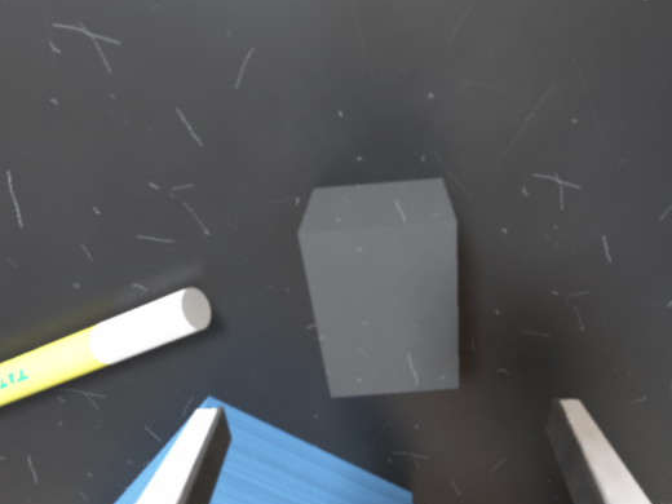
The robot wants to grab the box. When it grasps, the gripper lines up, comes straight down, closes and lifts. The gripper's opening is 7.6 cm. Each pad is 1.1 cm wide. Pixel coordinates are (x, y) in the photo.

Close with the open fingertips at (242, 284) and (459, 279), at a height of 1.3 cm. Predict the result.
It's held firmly, and lifts cleanly.
